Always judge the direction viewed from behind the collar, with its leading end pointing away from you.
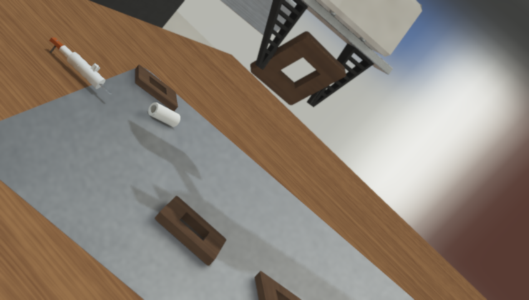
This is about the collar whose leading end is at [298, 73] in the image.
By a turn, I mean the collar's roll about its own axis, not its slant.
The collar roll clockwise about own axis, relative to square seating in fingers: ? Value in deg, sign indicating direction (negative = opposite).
-5
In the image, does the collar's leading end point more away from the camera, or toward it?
Toward
